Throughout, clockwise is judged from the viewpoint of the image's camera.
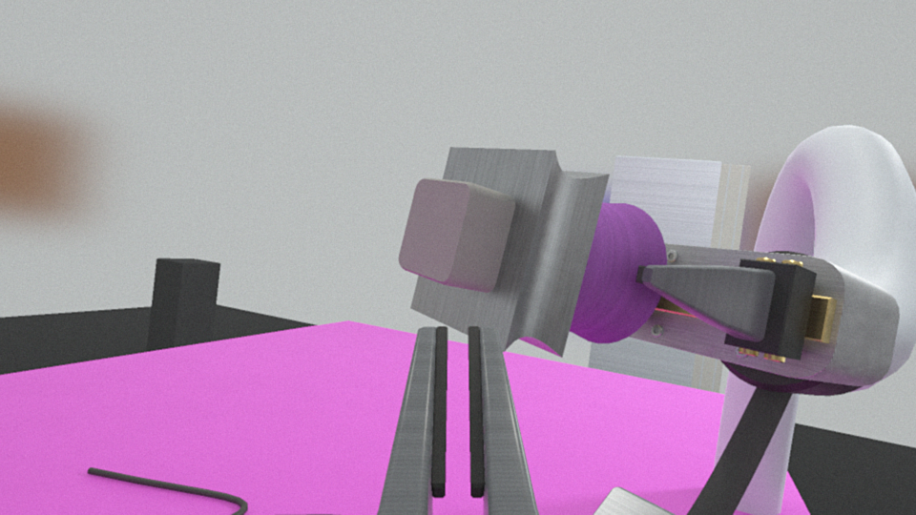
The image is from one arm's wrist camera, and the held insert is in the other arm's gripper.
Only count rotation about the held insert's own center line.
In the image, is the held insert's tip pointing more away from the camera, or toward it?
toward
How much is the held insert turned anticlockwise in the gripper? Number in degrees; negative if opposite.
-4
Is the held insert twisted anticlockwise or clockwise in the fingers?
clockwise
